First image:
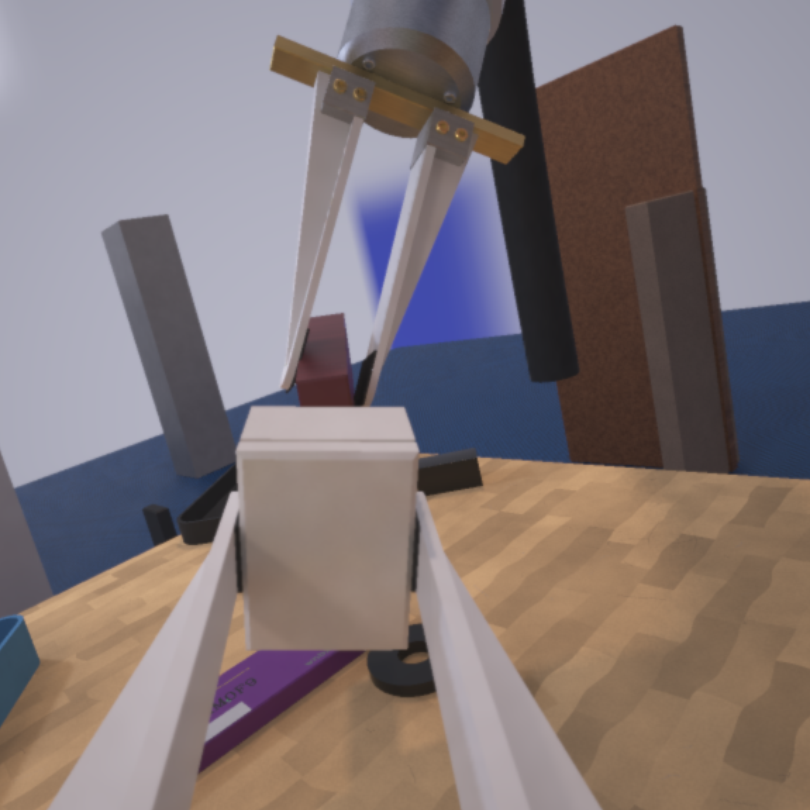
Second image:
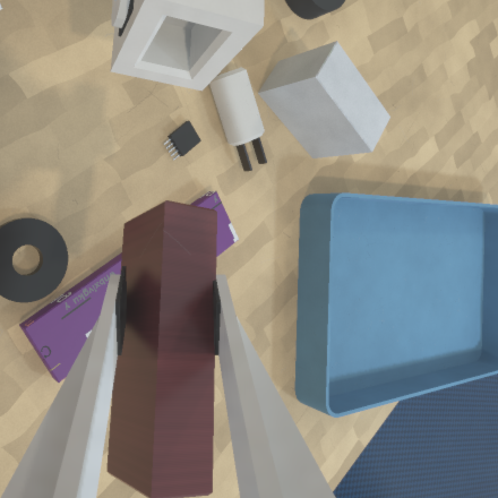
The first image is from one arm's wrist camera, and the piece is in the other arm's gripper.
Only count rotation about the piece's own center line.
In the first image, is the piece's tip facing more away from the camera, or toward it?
toward

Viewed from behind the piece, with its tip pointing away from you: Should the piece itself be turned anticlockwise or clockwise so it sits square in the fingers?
anticlockwise
